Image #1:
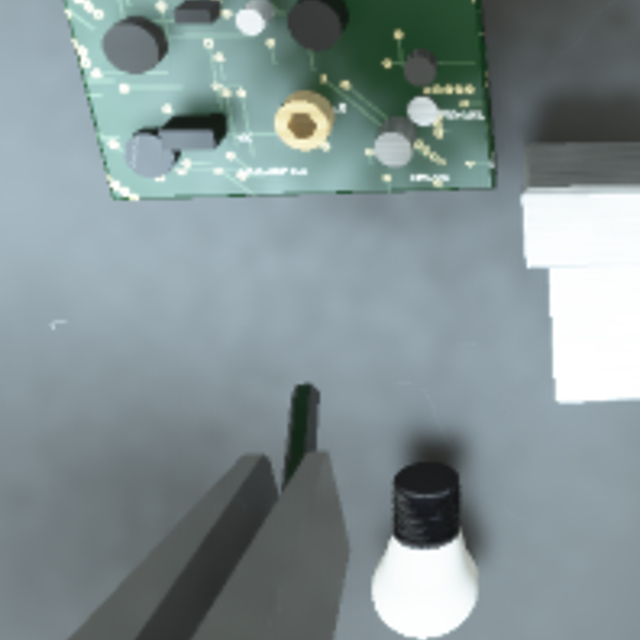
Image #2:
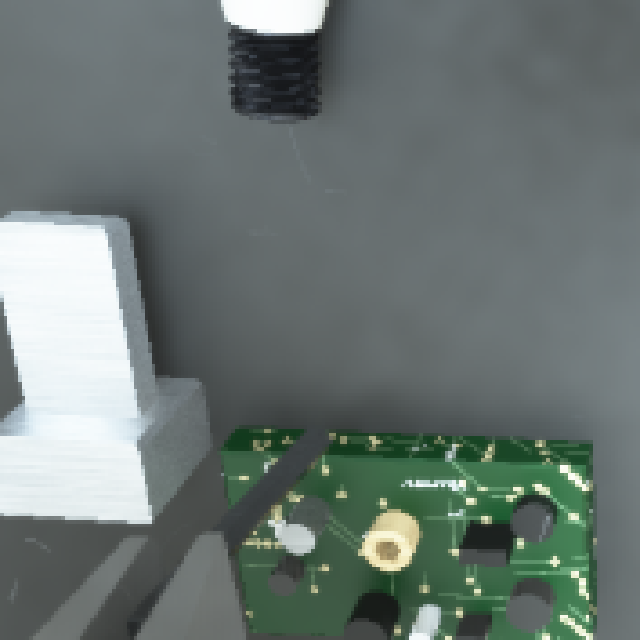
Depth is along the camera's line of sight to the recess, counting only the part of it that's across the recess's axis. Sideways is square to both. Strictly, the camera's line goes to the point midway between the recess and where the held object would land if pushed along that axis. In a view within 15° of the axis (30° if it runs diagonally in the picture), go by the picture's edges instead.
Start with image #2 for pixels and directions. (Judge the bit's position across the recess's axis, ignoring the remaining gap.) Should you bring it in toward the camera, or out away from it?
Out away from it
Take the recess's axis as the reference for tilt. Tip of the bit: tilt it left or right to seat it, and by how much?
Left by 6.0°
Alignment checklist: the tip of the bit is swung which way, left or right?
right
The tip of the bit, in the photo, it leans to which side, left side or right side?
right
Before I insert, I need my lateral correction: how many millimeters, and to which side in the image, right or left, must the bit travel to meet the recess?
16 mm, right
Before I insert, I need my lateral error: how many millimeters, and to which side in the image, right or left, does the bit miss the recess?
16 mm, left
